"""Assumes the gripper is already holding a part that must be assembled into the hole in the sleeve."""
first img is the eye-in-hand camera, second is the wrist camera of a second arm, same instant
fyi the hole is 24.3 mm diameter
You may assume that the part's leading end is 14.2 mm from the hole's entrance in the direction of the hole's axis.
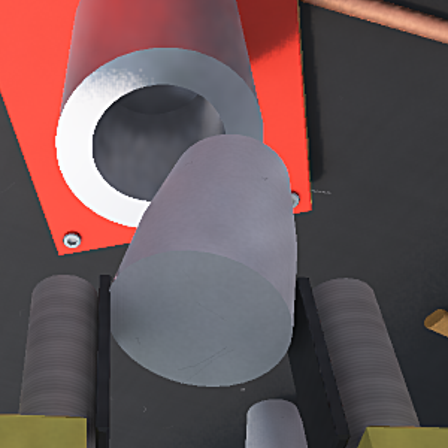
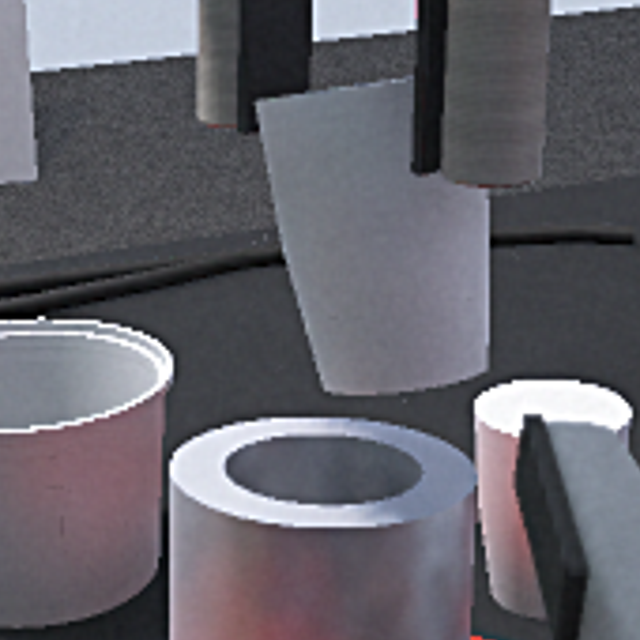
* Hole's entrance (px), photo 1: (157, 146)
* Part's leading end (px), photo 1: (229, 185)
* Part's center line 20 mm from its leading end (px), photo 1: (210, 260)
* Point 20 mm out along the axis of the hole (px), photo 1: (159, 211)
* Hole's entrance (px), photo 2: (322, 467)
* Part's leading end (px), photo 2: (405, 376)
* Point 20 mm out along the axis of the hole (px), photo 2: (326, 309)
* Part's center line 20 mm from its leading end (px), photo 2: (381, 205)
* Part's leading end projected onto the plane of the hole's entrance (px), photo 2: (401, 491)
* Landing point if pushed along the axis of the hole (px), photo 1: (223, 140)

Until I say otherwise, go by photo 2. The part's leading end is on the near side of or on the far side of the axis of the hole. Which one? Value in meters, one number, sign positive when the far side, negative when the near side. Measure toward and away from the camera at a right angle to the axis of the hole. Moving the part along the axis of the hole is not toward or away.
-0.0068

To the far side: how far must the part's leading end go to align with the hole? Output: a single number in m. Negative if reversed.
+0.0068

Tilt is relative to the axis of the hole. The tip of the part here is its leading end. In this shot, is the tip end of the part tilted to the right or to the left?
It's tilted to the right.

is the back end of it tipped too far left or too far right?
left

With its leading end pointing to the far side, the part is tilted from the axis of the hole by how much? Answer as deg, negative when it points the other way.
-8

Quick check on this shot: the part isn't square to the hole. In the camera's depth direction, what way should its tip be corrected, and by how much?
Away from the camera, 8°

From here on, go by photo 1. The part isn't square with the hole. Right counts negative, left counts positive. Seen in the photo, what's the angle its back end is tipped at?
12°

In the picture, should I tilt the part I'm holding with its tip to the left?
Yes
